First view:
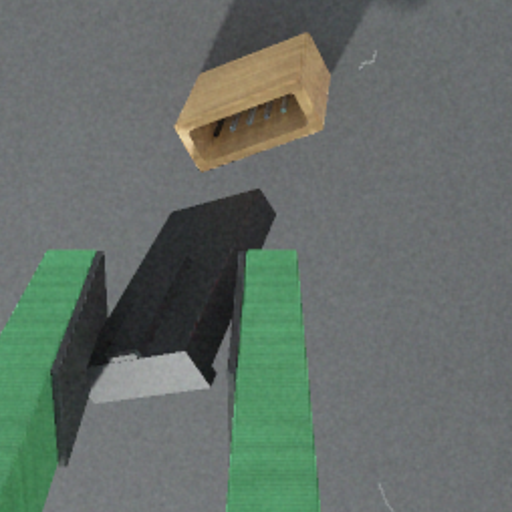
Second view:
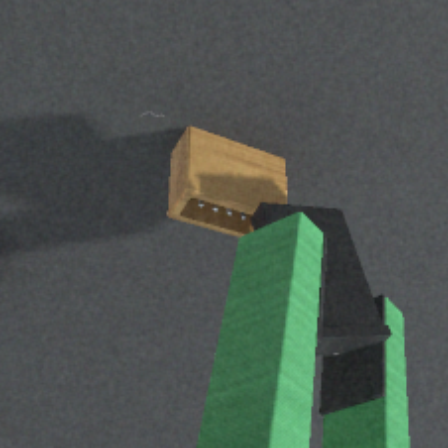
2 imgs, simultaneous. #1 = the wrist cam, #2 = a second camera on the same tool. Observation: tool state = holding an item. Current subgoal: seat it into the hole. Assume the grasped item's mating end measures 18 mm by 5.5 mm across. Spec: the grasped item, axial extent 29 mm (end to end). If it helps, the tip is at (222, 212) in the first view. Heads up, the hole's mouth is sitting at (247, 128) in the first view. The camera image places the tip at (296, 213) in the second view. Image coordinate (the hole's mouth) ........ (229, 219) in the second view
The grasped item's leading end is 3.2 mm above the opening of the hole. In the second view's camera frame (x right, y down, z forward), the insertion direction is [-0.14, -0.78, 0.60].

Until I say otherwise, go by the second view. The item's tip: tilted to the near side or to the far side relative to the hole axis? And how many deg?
near side, 5°
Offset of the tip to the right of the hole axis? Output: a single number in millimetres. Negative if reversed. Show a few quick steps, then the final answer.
Tip at (296, 213), hole at (229, 219)
Gap along the axis ≈ 3.2 mm
Pushed straight in, it lands at (295, 201)
Its miss has a component of 66.9 px right
Scale that way ≈ 5.13 px/mm
Offset = 66.9 / 5.13 = 13.0 mm
Final answer: 13.0
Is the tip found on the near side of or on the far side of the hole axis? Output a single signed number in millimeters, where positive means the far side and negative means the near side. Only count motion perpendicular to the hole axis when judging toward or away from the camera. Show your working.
The second view: tip at (296, 213), hole at (229, 219)
The first view: tip at (222, 212), hole at (247, 128)
Let g be the gap along the axis, d the offset away from the second view's camera, and s the offset to the right in the second view
s ≈ 13.0 mm
In the second view it looks -1.1 mm out along the axis: 0.77 g + 0.63 d - 0.03 s = -1.1
In the first view it looks 0.2 mm across the axis (right is positive): -0.94 d - 0.34 s = 0.2
Solving: g = 3.1 mm, d = -4.9 mm
Final answer: -4.9
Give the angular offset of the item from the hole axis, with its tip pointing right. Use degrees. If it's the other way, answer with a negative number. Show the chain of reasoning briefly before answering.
Tip at (296, 213)
20 mm back along its center line: (324, 300)
If it were straight, that would be at (303, 299)
The difference has a component of 21.8 px right
At about 5.59 px/mm, that's 21.8 / 5.59 = 3.9 mm
Its tail end leans asin(3.9 / 20) = 11° that way, so its tip points left
Final answer: -11
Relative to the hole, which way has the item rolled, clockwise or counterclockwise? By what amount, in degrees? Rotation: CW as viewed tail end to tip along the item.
counterclockwise, 4°
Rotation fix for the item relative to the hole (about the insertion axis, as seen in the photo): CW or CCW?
CW
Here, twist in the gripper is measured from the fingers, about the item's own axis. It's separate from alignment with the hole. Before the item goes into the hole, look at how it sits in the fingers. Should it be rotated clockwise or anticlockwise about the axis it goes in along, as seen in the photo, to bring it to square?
It should be rotated clockwise.
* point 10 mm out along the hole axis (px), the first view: (236, 165)
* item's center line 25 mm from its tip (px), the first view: (152, 350)
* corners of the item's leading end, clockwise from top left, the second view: (260, 201), (342, 208), (329, 224), (248, 218)
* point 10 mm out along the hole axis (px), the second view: (229, 259)
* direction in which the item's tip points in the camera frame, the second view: [-0.32, -0.81, 0.49]
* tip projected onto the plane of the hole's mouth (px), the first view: (226, 200)
